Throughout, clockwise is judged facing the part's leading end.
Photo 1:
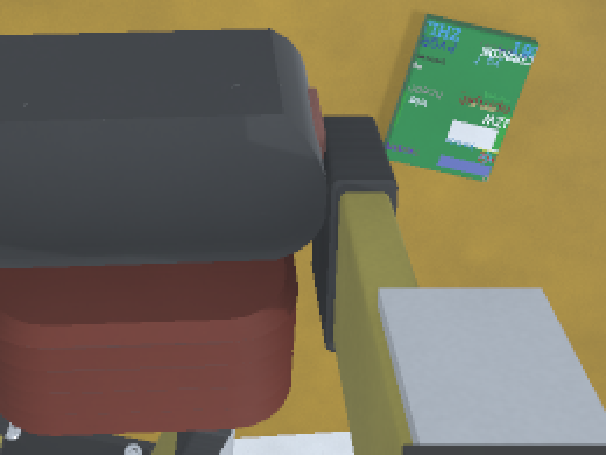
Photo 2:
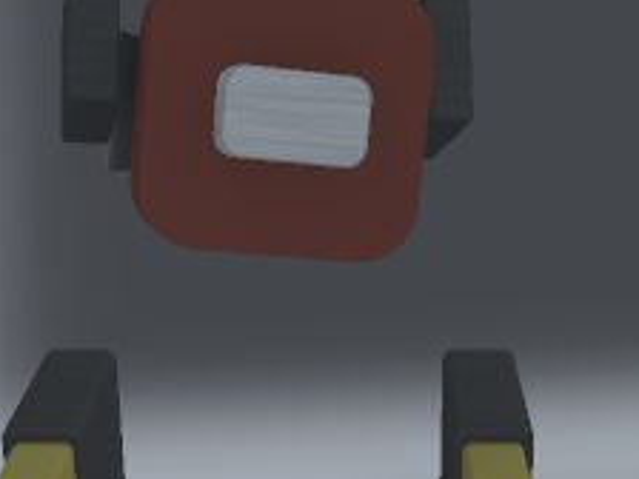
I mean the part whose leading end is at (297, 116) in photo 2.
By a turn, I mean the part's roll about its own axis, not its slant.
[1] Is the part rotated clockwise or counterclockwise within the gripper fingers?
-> clockwise

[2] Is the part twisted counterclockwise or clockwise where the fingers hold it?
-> clockwise
